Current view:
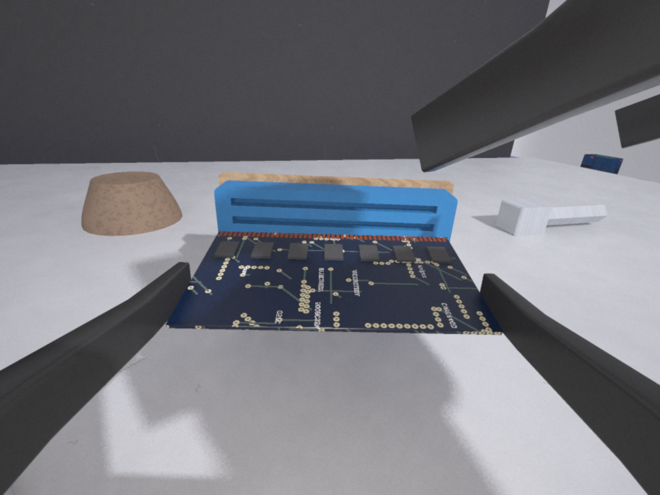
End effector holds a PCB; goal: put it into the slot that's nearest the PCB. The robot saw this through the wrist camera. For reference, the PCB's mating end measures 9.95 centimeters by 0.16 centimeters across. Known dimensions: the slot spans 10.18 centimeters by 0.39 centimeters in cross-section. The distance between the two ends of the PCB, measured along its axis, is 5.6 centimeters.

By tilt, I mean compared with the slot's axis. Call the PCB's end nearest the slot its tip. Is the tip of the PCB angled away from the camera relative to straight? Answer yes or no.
no

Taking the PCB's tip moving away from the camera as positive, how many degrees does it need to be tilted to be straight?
8°

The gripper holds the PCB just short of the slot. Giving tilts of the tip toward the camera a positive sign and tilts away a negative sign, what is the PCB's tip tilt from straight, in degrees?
+8°

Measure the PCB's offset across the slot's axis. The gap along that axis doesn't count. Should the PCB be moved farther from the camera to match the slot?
Yes

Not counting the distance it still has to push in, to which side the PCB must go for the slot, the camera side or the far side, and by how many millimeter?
To the far side, 2.9 mm.

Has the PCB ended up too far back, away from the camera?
No
